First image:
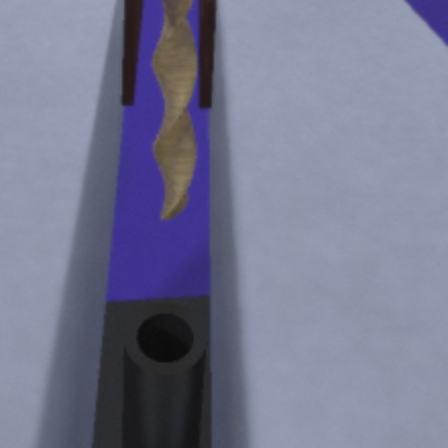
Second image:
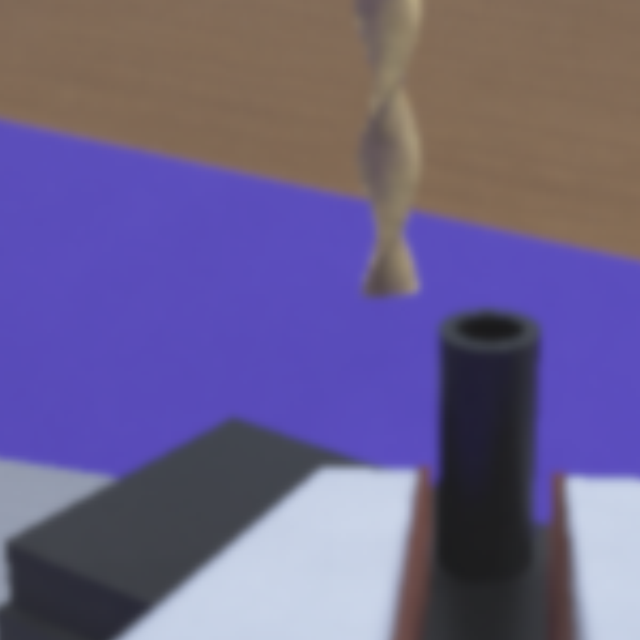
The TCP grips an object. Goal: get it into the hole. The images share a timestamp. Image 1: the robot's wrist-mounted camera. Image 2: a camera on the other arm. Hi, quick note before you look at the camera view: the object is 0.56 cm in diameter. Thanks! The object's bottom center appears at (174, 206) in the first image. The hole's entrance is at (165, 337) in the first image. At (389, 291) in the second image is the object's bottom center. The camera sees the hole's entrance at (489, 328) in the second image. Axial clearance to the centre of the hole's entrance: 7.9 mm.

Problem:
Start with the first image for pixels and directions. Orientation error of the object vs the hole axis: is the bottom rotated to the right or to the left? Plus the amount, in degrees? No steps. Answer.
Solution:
Right, 2 degrees

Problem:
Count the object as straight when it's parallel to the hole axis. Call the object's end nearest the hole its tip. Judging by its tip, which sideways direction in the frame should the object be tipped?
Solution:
Left

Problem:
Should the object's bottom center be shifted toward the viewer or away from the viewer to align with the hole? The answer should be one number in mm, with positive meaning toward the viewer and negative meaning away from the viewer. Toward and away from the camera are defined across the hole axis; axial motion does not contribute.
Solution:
13.8

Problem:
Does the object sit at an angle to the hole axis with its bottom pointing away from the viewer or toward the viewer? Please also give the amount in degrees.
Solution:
Toward, 2 degrees

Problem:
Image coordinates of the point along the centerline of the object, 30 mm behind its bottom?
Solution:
(174, 20)

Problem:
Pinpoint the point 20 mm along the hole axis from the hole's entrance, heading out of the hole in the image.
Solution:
(169, 224)

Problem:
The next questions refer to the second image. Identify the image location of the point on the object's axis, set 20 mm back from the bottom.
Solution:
(387, 84)

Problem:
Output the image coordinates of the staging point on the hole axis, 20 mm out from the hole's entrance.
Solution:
(494, 133)

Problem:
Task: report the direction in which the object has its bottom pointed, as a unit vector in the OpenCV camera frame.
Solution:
[-0.01, 0.88, 0.48]

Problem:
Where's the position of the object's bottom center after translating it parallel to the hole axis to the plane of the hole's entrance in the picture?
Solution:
(389, 369)

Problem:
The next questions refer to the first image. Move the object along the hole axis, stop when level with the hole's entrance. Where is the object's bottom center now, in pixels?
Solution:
(172, 248)
